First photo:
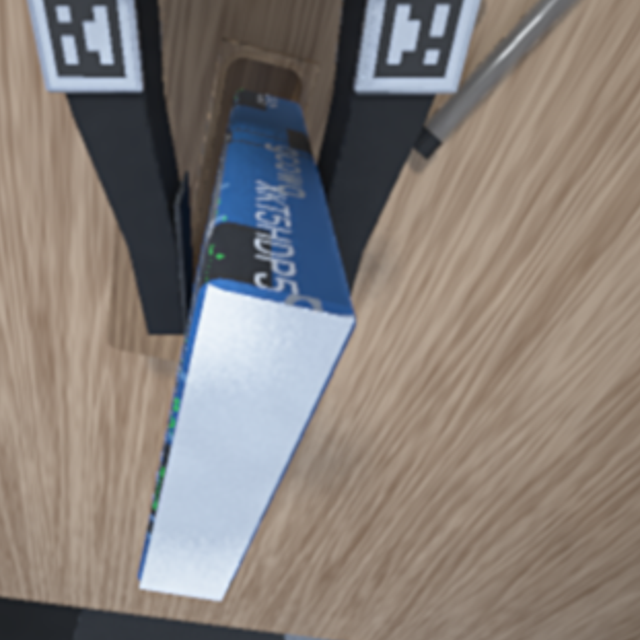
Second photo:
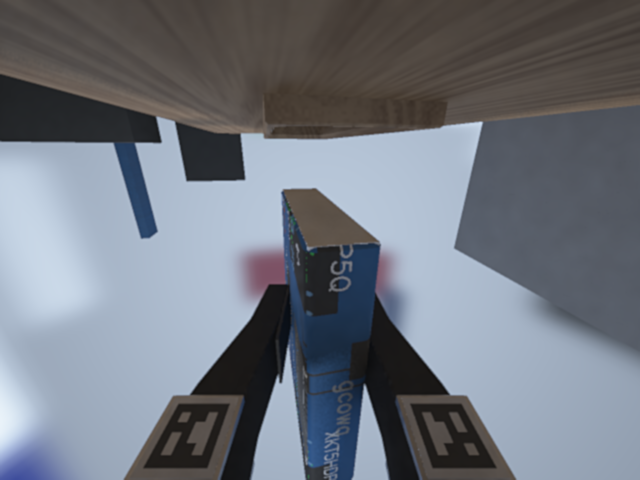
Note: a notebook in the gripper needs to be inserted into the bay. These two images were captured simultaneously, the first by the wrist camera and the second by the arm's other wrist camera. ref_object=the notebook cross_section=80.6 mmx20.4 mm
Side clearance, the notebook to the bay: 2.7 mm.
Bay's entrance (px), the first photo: (238, 192)
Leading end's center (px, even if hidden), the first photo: (238, 224)
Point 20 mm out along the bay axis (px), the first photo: (236, 214)
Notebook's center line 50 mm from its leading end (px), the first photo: (231, 307)
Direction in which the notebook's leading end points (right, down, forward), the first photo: [0.06, -0.64, 0.77]
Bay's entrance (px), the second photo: (311, 136)
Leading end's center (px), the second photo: (313, 206)
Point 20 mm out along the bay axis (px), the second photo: (312, 193)
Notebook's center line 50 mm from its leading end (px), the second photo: (313, 310)
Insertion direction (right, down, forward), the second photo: [0.00, -0.93, -0.37]
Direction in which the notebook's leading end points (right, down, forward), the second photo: [0.01, -0.93, -0.37]
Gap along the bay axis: 25 mm
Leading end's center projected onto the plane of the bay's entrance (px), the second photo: (313, 136)
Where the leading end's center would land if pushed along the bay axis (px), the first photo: (239, 195)
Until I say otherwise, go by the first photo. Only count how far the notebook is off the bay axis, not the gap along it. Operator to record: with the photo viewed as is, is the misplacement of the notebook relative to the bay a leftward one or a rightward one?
Rightward
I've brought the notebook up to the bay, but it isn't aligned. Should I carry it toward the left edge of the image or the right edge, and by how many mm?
The left edge, 1 mm
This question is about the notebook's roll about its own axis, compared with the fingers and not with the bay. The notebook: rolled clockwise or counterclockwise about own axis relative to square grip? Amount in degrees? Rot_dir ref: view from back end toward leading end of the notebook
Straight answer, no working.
Clockwise, 12.5°
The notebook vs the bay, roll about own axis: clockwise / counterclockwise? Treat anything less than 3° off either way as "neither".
neither
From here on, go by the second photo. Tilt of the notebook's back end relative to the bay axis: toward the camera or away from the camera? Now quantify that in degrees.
Away, 0.3°
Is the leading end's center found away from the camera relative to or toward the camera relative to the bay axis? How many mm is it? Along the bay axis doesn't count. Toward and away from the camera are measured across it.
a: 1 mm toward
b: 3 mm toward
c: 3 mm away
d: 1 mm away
d
